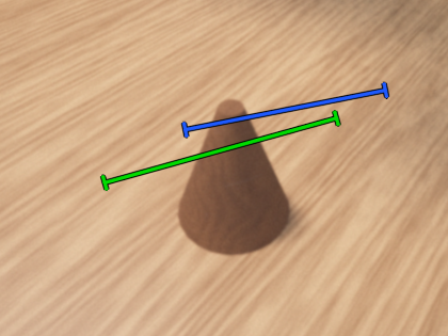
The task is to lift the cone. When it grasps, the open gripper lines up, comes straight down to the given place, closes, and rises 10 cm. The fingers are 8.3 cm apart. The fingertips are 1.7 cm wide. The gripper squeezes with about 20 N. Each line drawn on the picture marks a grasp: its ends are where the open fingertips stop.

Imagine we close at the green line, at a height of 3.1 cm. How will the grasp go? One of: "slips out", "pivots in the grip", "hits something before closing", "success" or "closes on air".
success
